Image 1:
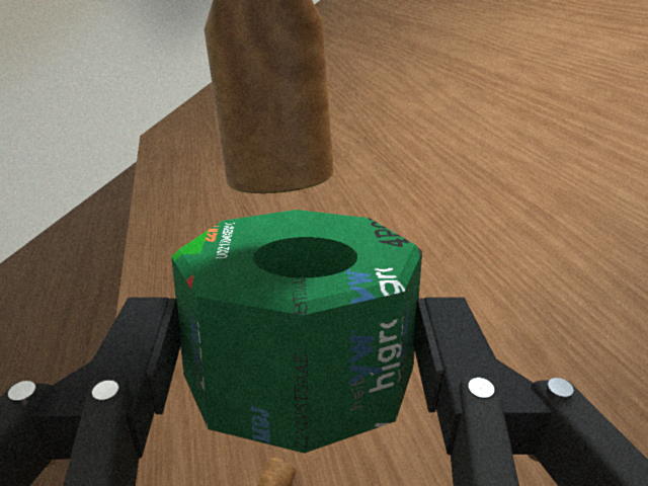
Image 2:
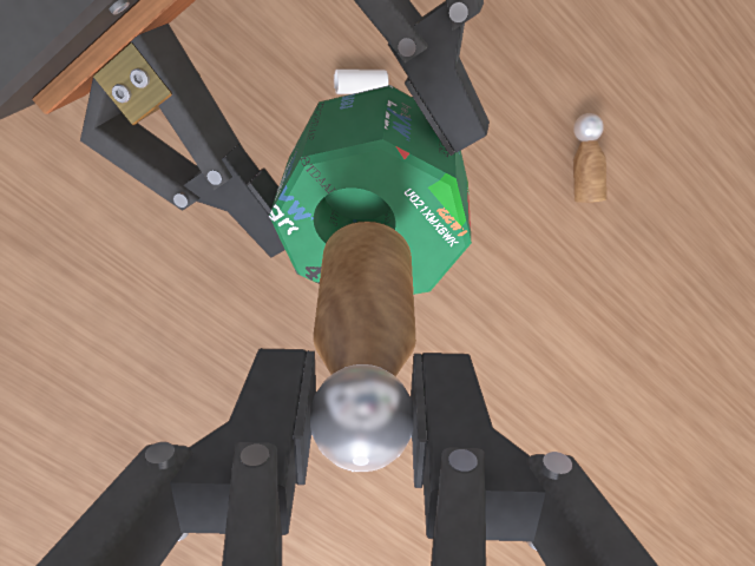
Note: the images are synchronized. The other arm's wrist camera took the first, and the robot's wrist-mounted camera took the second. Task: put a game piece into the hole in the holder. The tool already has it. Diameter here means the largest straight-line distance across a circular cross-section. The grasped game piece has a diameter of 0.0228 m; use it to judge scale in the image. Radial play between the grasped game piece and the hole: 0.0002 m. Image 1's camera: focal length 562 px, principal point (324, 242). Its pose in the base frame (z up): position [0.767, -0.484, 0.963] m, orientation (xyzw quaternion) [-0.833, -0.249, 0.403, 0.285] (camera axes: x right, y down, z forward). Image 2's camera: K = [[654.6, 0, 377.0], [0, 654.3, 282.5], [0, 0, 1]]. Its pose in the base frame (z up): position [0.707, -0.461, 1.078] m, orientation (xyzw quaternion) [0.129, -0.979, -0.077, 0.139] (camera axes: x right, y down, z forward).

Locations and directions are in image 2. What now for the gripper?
Swing the game piece's back end 3° left and 3° farther from the camera, pivoting on its leading end. Shift the game piece 4.8 mm left and 2.5 mm farther from the camera. Then guide it straight in.

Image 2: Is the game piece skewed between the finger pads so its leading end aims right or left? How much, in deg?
0°
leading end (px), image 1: (280, 178)
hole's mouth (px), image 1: (305, 255)
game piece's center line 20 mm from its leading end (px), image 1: (269, 81)
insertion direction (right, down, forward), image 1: [-0.01, 0.93, 0.37]
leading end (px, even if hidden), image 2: (367, 257)
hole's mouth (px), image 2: (354, 223)
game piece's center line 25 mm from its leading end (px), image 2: (365, 323)
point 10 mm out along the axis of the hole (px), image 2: (350, 245)
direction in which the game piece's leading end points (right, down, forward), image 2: [0.01, -0.62, 0.78]
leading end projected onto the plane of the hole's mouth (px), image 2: (372, 218)
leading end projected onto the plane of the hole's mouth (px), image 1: (282, 253)

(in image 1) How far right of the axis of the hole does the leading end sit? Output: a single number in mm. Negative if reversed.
-5.1

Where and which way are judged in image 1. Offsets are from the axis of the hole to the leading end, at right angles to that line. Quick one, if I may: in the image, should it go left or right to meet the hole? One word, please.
right
